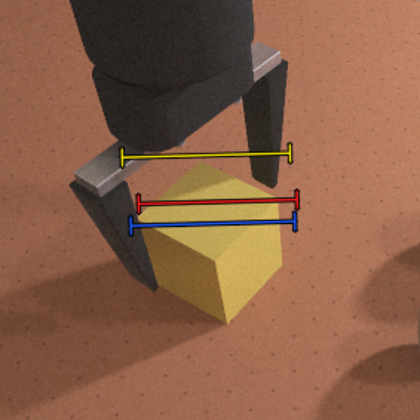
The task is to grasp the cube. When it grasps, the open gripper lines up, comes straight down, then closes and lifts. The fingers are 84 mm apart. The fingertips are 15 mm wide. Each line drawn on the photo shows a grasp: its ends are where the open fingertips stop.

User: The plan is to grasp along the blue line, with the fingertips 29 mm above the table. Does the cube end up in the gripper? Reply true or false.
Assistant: true
